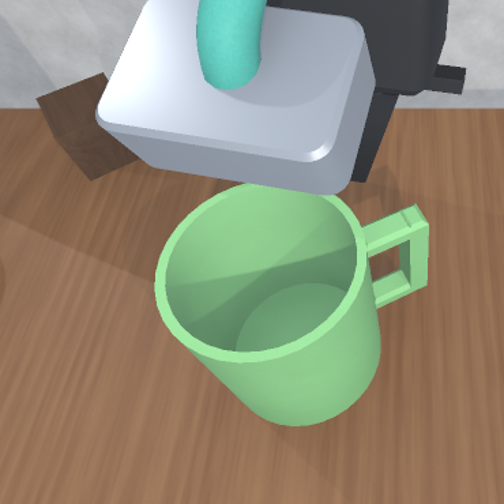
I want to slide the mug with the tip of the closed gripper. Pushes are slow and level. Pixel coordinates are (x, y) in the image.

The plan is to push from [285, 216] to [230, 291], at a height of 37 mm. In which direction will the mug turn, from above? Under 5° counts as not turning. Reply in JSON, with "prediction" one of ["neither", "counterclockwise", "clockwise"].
{"prediction": "counterclockwise"}
